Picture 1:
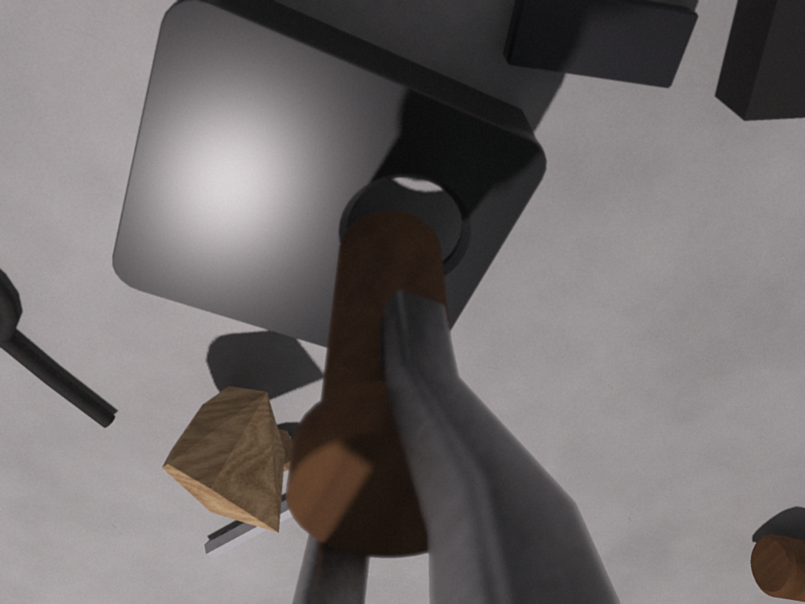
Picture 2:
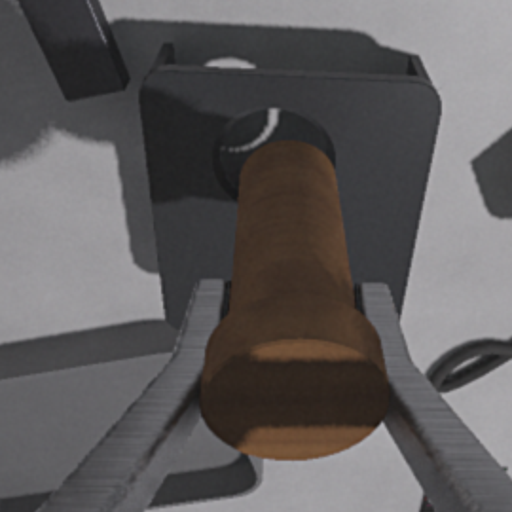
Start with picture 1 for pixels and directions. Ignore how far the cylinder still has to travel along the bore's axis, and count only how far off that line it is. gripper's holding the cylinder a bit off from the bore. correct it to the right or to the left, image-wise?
to the right
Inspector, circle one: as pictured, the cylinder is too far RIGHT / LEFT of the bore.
Left
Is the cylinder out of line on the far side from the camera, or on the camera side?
On the far side from the camera, 2.4 mm.
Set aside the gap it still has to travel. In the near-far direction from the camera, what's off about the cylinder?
It's too far from the camera.
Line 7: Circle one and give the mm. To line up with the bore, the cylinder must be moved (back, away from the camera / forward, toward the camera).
Forward, toward the camera, 2.4 mm
